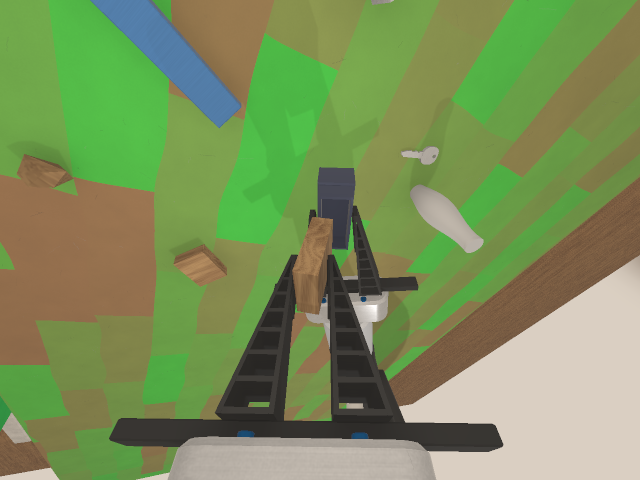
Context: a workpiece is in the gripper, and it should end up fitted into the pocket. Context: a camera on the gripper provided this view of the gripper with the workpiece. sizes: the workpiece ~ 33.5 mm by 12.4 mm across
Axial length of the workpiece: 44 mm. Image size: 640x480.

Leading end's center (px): [322, 238]
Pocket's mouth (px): [334, 225]
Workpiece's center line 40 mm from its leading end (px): [308, 289]
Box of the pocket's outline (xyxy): [320, 198, 350, 248]
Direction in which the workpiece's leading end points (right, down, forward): [0.20, -0.65, 0.73]
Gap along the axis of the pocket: 0.004 m
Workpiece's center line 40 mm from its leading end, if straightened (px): [318, 290]
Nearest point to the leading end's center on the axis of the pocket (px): [334, 229]
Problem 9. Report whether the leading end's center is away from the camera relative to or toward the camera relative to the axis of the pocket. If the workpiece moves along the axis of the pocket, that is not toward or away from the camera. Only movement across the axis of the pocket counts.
Away
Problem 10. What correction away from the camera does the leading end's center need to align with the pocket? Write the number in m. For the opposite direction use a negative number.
-0.008
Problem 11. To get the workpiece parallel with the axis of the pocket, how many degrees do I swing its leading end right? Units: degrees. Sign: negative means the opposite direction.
-8
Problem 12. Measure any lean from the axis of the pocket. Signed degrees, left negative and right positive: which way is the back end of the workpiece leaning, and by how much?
-8°
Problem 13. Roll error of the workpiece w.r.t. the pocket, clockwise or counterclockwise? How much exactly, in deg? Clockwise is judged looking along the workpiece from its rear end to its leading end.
Counterclockwise, 1°
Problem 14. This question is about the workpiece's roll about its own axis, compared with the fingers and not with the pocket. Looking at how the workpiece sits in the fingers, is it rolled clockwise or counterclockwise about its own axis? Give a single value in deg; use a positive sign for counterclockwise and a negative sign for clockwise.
0
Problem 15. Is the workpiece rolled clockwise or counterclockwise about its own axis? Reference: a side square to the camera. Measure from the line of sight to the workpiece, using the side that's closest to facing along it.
Counterclockwise
